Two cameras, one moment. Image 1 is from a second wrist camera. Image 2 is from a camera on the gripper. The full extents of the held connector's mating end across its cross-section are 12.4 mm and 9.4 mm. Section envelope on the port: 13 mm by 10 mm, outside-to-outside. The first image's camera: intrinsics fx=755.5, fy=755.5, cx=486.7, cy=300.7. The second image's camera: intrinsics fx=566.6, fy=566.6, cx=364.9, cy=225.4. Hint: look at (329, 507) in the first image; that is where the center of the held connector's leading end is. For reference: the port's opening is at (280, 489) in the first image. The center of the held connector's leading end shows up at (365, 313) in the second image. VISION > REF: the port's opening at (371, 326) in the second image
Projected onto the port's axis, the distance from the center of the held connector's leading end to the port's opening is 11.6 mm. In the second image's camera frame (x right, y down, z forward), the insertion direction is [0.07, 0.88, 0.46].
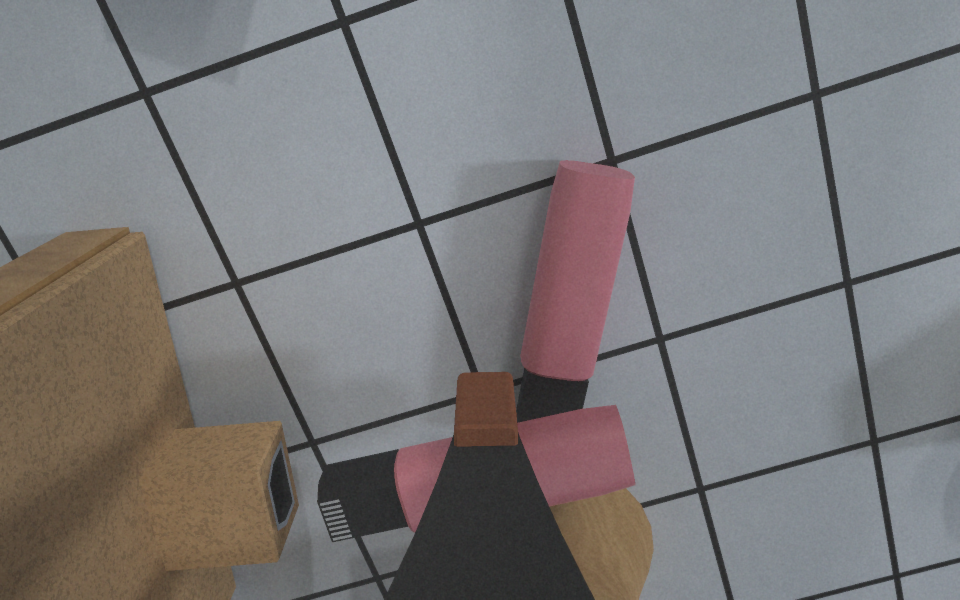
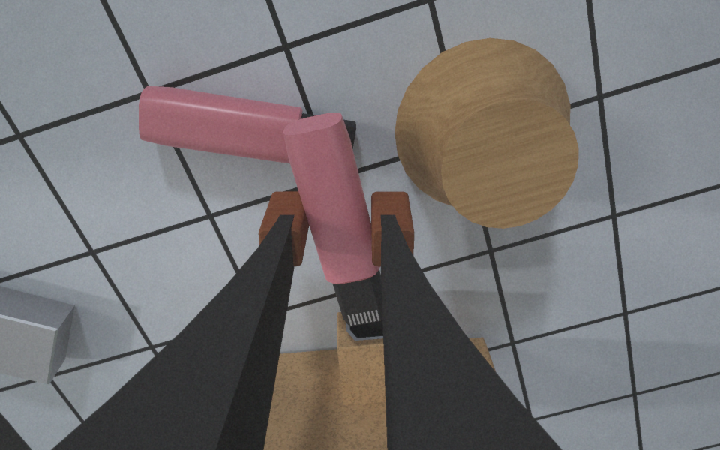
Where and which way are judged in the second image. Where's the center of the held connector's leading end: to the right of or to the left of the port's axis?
Left
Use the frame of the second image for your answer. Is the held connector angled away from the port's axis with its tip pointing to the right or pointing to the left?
Right
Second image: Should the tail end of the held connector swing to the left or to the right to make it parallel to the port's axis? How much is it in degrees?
9 deg right
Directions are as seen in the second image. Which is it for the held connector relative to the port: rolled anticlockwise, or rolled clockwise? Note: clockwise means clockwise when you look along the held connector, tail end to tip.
Clockwise
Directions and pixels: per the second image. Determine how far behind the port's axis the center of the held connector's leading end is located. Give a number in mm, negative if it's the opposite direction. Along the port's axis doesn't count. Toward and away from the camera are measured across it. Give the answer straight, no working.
-9.2
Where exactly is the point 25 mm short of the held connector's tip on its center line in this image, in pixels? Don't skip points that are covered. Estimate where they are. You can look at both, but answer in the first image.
(461, 479)
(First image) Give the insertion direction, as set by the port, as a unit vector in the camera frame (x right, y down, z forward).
[-1.00, 0.08, 0.02]
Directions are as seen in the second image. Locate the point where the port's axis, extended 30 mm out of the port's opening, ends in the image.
(364, 238)
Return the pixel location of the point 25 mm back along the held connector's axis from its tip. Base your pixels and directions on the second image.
(343, 235)
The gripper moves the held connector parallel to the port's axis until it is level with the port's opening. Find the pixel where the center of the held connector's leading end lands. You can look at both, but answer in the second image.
(368, 346)
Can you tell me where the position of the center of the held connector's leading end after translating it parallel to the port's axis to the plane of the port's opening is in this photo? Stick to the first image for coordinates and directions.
(266, 512)
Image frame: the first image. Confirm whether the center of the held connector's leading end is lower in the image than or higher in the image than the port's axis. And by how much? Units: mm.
4.0 mm lower
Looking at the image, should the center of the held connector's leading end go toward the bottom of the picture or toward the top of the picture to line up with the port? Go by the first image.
Up
